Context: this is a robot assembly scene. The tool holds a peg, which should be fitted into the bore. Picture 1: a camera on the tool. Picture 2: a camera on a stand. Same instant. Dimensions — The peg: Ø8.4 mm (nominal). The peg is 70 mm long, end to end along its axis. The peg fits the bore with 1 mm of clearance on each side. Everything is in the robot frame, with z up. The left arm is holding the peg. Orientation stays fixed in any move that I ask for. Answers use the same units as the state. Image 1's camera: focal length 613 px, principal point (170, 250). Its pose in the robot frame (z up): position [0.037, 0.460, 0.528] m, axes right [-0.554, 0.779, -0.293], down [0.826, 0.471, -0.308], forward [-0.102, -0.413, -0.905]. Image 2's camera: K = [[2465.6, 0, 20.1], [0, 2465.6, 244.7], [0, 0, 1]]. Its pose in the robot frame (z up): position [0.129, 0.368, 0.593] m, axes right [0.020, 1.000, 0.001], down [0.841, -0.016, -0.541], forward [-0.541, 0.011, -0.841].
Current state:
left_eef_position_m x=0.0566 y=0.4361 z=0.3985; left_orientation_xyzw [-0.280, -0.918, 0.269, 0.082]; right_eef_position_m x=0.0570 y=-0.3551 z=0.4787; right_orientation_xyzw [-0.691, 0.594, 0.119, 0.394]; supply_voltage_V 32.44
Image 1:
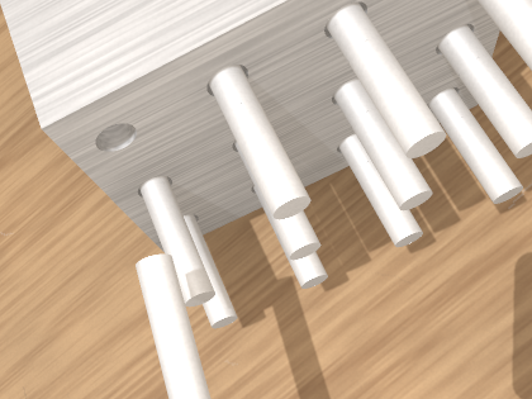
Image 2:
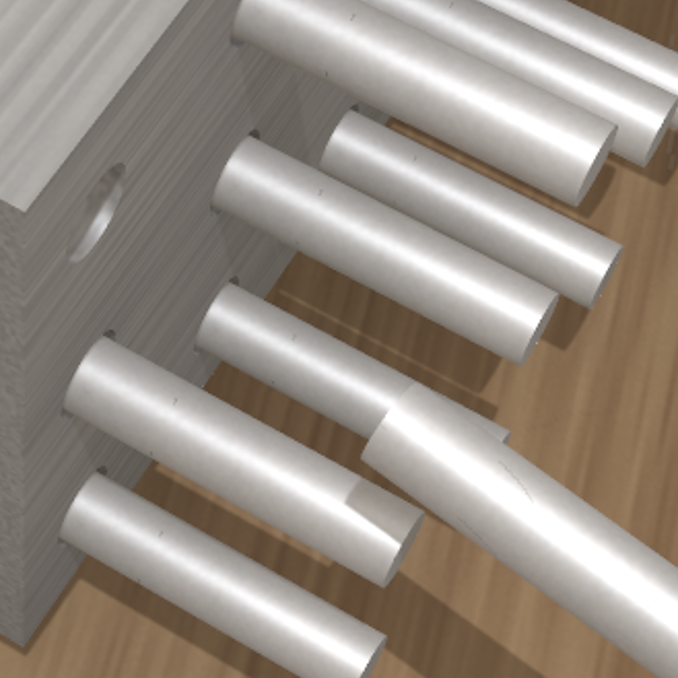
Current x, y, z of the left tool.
x=0.0566 y=0.4361 z=0.3985

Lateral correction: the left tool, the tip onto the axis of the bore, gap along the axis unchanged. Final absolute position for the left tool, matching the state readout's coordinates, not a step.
x=0.0543 y=0.4376 z=0.4016
